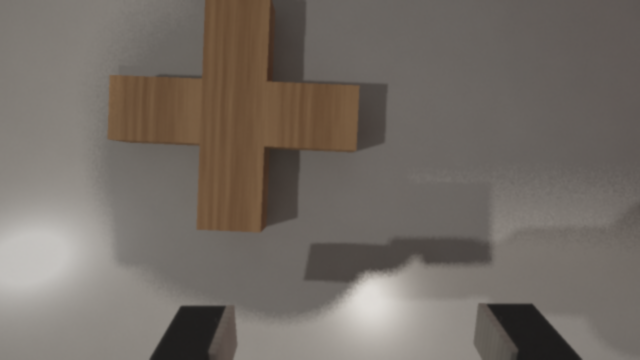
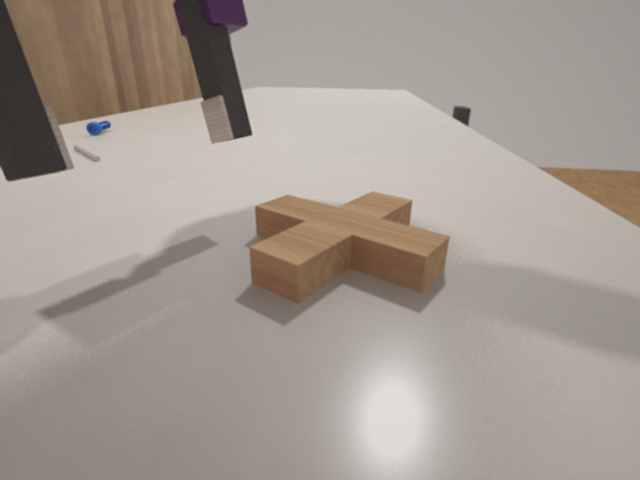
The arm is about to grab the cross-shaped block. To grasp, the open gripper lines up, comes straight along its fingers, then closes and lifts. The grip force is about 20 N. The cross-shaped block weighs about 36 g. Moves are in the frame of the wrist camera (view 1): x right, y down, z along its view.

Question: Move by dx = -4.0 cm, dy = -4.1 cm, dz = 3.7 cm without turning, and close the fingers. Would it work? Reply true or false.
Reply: true

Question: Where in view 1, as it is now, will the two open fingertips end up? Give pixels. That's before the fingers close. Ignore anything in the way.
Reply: (155, 189) and (338, 187)

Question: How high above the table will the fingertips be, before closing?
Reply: 0.6 cm

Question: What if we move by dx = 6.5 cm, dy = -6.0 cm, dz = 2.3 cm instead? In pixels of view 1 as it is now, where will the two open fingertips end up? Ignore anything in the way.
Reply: (426, 138) and (626, 136)

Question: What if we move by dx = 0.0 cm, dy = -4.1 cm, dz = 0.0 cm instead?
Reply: (236, 190) and (475, 188)

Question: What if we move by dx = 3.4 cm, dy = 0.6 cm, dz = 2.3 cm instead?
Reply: (343, 316) and (544, 315)

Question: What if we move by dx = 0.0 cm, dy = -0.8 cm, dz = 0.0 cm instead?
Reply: (236, 297) and (475, 295)

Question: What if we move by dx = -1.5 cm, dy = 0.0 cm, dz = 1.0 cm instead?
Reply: (196, 313) and (416, 312)

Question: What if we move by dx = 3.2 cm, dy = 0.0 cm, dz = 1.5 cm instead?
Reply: (338, 308) and (549, 306)
